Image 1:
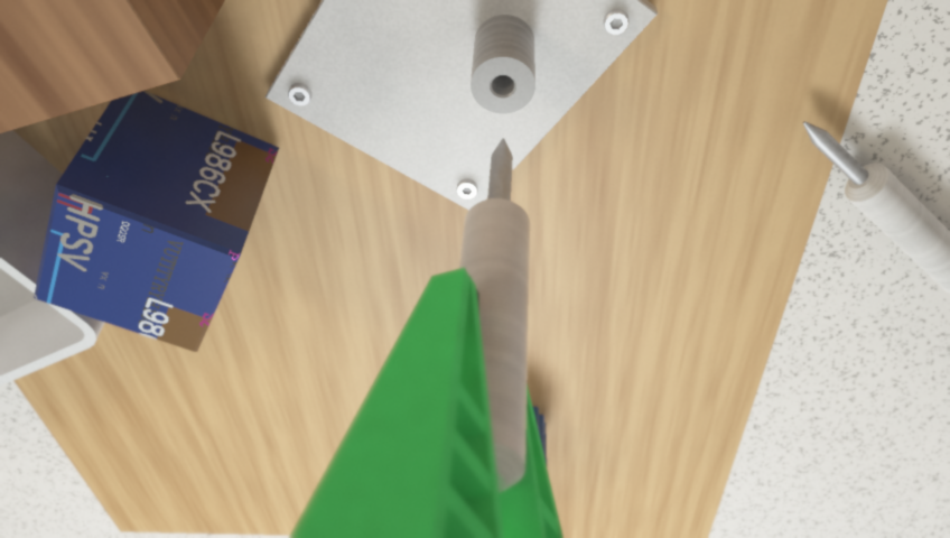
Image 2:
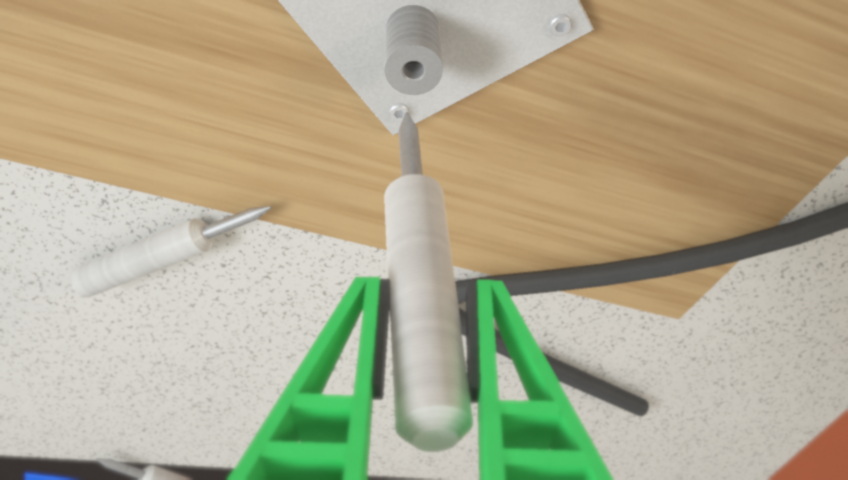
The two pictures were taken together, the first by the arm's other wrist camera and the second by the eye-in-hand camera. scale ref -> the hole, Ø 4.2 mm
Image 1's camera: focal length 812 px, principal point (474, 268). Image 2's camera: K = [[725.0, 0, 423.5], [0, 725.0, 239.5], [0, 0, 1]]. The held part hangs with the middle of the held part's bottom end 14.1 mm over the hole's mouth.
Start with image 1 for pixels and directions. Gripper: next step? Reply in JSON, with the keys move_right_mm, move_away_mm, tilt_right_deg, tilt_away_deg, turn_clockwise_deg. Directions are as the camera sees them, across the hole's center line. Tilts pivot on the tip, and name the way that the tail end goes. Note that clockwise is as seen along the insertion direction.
{"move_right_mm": -0.3, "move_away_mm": -1.4, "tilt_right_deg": 1, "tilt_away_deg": 2, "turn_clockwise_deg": 0}
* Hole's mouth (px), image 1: (502, 86)
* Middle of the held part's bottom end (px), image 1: (503, 139)
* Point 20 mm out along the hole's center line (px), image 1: (500, 153)
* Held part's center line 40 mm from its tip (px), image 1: (491, 308)
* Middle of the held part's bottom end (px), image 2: (406, 113)
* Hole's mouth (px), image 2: (413, 70)
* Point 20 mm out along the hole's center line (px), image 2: (415, 134)
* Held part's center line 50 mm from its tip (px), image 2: (426, 332)
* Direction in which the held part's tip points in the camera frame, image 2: [-0.07, -0.72, 0.69]
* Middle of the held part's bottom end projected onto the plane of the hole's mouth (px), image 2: (406, 69)
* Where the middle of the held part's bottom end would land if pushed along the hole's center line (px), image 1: (504, 93)
